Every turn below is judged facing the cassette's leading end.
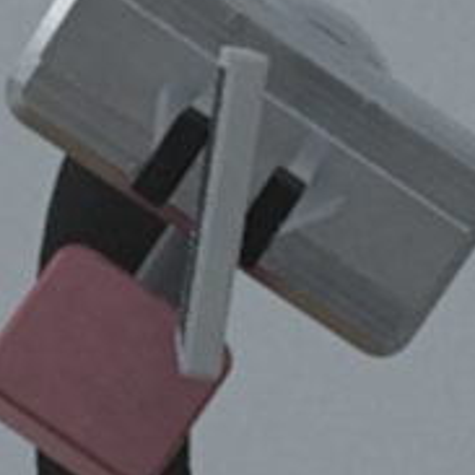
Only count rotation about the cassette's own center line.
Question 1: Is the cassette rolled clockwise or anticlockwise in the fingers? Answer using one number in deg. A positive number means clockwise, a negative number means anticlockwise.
-25
